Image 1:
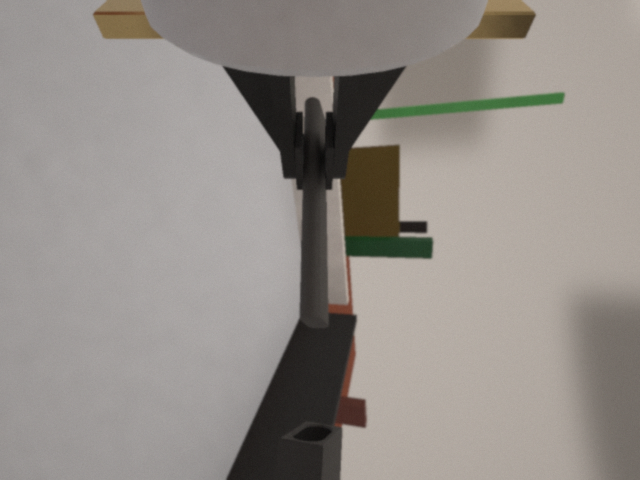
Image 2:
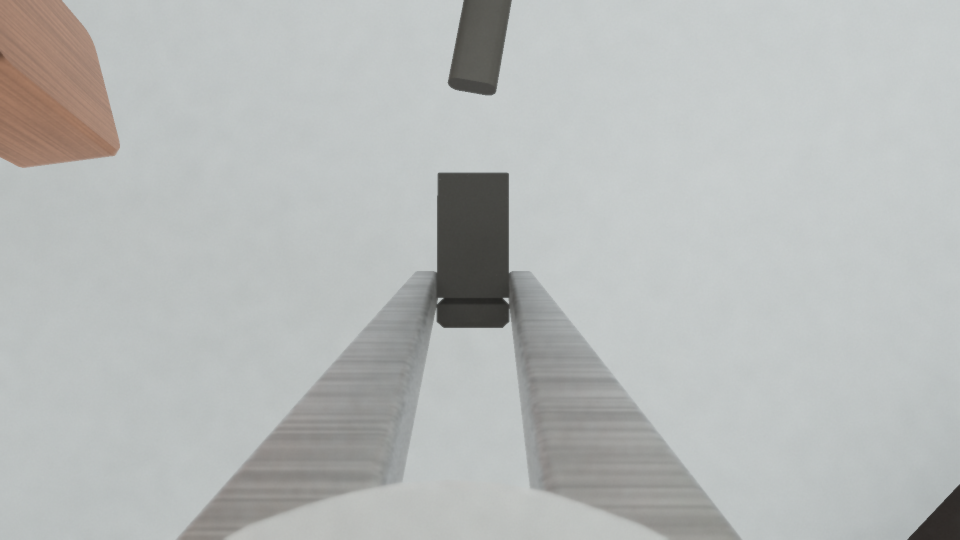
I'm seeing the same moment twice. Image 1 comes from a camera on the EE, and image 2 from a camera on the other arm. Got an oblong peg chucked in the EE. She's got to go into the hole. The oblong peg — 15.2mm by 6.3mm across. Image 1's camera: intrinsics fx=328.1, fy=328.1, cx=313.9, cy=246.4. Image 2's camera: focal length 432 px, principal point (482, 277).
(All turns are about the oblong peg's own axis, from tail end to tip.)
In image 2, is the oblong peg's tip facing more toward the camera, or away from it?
Toward

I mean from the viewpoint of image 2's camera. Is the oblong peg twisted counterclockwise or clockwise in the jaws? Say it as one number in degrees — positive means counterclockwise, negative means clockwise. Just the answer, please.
15

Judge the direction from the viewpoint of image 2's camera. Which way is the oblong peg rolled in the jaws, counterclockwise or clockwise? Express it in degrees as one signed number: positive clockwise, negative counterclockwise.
-15

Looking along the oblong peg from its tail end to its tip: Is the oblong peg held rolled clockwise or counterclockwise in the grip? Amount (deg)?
Clockwise, 15 deg

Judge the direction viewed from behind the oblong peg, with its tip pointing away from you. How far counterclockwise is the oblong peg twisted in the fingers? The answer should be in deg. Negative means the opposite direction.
-15
